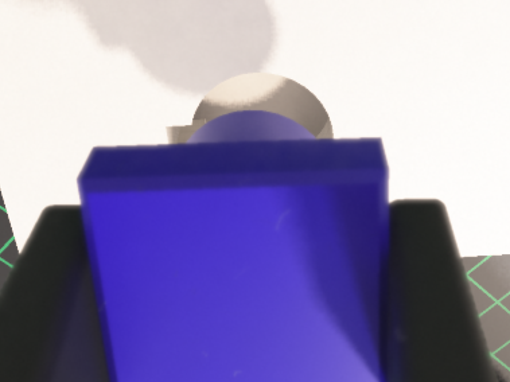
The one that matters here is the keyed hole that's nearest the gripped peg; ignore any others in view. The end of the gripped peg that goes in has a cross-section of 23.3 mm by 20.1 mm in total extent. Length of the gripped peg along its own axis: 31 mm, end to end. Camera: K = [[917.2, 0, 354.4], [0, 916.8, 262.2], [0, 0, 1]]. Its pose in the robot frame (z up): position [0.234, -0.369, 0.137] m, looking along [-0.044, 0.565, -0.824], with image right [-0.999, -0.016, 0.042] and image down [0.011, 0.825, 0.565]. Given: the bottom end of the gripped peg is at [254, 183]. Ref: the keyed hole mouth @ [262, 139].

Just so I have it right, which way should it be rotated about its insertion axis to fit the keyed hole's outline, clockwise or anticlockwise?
Anticlockwise
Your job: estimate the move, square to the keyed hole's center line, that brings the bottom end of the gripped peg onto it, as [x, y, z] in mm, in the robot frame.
[-0.1, 2.9, 0.0]
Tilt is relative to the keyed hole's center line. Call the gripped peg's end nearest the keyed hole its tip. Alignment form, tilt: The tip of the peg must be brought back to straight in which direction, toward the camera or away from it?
The tip must be brought back 6° toward the camera.
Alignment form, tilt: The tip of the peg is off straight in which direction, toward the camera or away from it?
The tip is off straight by 6° away from the camera.
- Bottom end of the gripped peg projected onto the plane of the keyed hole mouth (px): [260, 121]
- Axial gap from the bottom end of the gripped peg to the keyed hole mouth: 17.9 mm
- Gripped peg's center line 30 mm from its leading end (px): [244, 305]
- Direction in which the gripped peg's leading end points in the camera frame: [-0.06, -0.47, 0.88]
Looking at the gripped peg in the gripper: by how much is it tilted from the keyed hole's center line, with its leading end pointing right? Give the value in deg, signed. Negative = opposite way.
0
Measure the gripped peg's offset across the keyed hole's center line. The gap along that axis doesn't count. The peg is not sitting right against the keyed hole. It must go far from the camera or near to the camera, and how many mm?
Far from the camera, by 2.8 mm.
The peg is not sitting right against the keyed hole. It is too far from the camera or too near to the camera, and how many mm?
Too near to the camera, by 2.8 mm.
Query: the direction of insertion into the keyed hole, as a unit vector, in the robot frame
[0.00, 0.00, -1.00]
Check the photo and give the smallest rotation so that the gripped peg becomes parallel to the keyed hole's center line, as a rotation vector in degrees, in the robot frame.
[-6, 1, 0]
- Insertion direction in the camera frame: [-0.04, -0.57, 0.82]
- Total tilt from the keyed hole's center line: 6°
